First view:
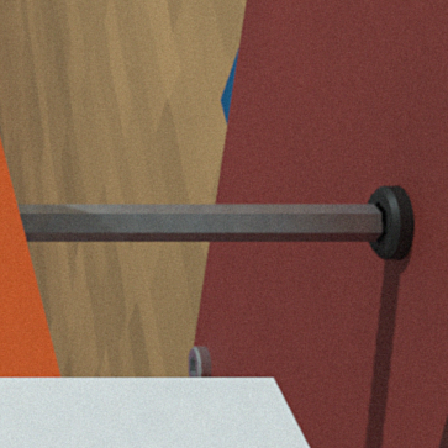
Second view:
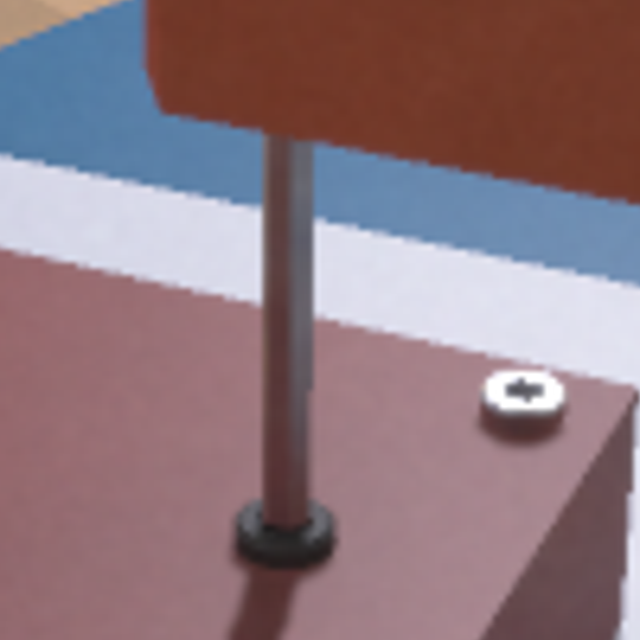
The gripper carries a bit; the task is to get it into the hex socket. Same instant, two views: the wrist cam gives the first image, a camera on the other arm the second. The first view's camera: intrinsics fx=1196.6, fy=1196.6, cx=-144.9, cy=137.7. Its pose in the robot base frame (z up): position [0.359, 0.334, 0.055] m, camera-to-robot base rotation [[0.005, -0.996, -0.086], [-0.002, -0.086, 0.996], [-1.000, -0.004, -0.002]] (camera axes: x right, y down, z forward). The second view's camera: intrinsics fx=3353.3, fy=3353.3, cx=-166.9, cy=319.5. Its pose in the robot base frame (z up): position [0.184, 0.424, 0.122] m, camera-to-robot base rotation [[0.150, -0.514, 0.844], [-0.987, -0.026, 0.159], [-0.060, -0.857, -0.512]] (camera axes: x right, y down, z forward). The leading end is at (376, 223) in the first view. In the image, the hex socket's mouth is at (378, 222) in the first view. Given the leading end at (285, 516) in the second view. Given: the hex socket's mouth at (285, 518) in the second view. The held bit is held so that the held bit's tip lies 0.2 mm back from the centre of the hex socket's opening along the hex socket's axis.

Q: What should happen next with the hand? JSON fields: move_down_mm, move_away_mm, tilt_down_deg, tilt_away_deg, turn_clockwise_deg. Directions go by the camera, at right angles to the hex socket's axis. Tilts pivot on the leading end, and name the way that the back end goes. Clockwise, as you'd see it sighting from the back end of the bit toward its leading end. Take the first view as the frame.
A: {"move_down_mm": 0.0, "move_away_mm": 0.0, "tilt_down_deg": 0, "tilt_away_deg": 0, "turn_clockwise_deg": 0}
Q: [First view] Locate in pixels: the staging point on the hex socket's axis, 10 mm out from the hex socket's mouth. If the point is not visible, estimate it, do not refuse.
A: (253, 222)
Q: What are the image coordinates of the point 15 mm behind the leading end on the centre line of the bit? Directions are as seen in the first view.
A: (189, 223)
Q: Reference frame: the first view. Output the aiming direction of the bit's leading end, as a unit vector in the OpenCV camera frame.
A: [1.00, 0.00, 0.00]
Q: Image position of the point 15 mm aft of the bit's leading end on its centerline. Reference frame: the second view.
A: (287, 290)
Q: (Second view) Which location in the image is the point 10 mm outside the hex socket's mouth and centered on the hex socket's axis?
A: (286, 370)
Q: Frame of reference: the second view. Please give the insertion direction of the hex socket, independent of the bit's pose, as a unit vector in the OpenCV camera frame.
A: [0.06, 0.86, 0.51]
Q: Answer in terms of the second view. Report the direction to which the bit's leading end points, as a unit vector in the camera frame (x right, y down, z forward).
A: [0.06, 0.85, 0.52]
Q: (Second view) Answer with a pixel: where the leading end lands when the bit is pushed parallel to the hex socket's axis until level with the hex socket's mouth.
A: (285, 519)
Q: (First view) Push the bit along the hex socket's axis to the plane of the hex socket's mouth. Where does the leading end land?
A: (378, 223)
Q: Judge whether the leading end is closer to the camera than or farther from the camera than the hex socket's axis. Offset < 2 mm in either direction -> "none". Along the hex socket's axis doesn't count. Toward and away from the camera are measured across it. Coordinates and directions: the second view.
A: none
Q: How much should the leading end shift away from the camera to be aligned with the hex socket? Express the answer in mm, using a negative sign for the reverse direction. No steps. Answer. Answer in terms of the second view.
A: 0.0
